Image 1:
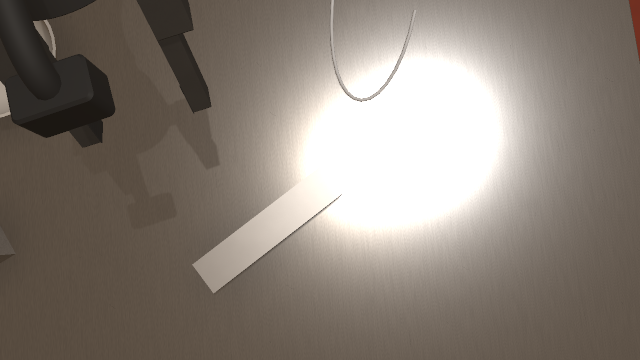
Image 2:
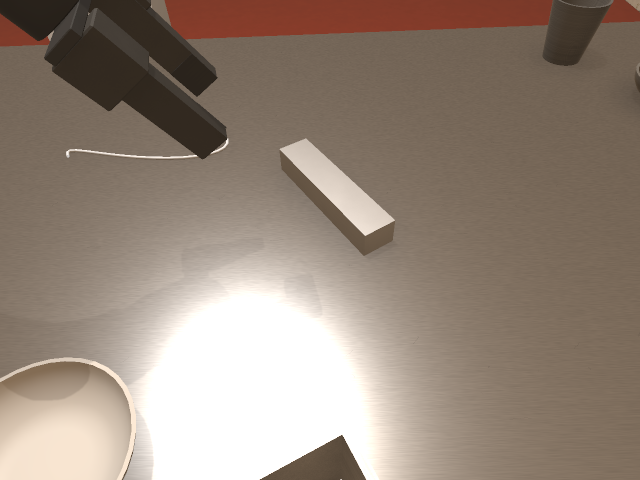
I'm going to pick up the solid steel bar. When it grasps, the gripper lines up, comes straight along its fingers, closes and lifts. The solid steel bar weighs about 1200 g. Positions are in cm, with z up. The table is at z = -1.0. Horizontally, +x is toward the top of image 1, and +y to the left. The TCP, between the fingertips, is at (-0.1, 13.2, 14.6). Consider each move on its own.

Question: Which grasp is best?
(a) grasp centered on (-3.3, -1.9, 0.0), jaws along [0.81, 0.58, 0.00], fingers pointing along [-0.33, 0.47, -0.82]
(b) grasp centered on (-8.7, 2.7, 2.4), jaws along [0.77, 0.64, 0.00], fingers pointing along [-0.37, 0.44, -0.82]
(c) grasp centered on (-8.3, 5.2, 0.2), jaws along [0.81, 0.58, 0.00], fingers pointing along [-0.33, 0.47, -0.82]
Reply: (c)

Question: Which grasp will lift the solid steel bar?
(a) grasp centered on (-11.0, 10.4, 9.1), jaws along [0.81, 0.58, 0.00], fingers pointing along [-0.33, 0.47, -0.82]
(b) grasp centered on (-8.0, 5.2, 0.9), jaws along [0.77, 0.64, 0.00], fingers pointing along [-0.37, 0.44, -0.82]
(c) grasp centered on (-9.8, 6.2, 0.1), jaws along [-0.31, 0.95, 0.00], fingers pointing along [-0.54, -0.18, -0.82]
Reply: (b)

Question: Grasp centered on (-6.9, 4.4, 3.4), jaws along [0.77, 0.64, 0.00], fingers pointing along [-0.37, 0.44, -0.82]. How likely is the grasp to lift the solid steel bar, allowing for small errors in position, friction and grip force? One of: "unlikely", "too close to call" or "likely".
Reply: unlikely

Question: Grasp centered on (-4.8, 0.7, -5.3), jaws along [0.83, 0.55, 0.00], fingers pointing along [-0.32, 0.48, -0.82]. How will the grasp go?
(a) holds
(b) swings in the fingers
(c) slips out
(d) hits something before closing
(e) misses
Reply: d

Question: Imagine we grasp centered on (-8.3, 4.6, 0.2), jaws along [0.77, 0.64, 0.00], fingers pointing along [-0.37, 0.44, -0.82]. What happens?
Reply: It's held firmly, and lifts cleanly.
